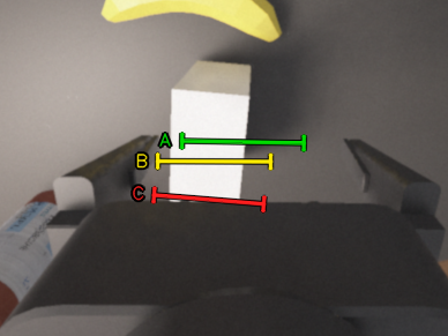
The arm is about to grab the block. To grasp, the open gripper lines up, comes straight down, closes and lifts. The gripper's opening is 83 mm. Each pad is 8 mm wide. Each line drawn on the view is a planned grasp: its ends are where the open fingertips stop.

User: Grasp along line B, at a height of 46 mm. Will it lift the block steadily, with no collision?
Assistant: Yes.
